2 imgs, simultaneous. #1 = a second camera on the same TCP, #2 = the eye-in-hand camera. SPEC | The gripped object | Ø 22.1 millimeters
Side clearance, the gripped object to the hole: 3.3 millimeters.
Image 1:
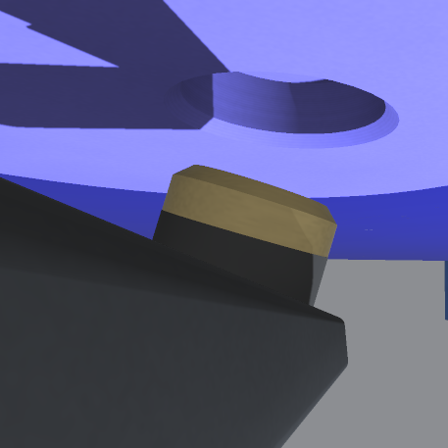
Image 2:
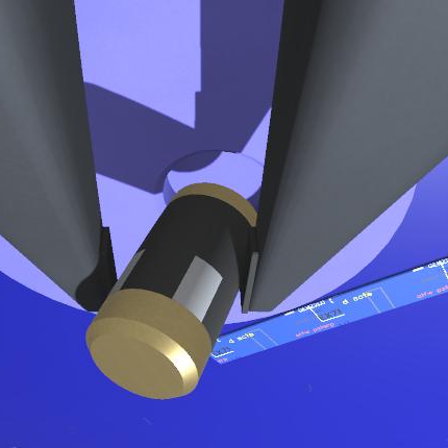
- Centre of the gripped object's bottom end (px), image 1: x=263, y=187
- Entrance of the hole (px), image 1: x=287, y=117
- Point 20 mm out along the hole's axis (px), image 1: x=286, y=253
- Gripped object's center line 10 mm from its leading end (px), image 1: x=242, y=257
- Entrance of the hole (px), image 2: x=219, y=201
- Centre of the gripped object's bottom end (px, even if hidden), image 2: x=217, y=218
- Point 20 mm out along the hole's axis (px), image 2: x=215, y=260
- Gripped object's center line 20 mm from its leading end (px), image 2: x=185, y=275
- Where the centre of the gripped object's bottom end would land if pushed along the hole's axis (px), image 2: x=219, y=186
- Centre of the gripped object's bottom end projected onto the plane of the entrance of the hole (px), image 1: x=264, y=107

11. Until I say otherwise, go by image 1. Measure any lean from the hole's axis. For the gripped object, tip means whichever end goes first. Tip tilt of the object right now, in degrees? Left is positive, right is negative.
-15°

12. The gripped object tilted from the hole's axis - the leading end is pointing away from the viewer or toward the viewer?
Toward

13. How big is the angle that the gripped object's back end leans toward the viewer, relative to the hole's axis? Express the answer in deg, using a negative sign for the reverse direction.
-7

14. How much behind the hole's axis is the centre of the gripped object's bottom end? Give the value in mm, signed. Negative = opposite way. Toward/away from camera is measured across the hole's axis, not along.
-3.7

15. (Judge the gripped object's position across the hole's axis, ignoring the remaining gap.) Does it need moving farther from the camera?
Yes.
